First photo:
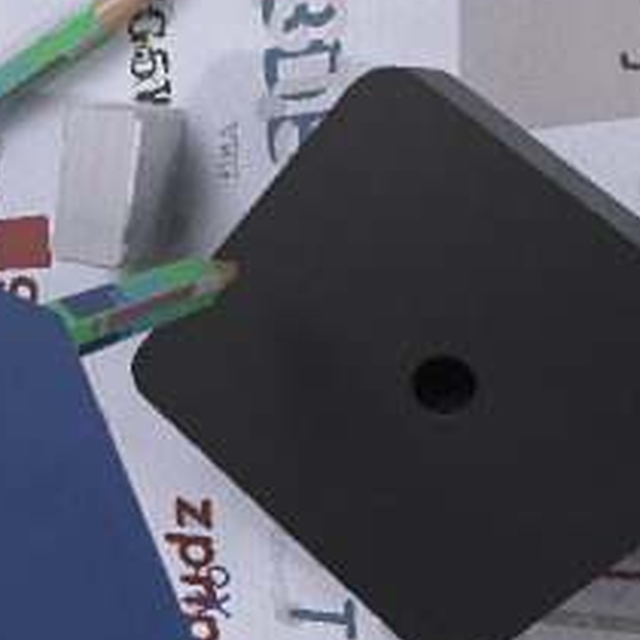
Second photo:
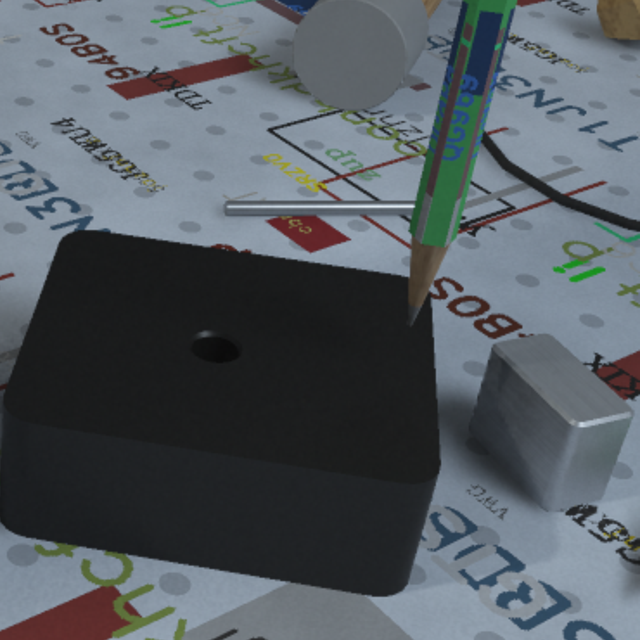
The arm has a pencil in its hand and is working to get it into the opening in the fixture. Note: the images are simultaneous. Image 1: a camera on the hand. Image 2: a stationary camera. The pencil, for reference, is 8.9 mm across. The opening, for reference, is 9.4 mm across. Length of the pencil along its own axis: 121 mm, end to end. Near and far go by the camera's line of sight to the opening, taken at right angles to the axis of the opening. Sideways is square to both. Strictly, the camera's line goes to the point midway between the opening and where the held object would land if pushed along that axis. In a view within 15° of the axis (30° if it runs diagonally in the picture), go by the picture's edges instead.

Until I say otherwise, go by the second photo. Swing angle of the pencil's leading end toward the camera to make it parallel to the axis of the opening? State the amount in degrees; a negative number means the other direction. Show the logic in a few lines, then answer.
Leading end at (409, 324)
50 mm back along its center line: (467, 90)
If it were straight, that would be at (467, 90)
The difference has a component of 0.0 px toward the camera
At about 2.32 px/mm, that's 0.0 / 2.32 = 0.0 mm
Its back end leans asin(0.0 / 50) = 0° that way
Answer: 0
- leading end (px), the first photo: (239, 266)
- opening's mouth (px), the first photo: (442, 387)
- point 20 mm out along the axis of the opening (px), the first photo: (414, 415)
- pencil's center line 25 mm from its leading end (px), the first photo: (182, 287)
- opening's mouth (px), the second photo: (215, 346)
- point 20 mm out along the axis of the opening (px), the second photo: (228, 262)
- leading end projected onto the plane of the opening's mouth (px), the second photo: (400, 364)
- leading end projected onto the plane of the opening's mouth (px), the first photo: (259, 259)
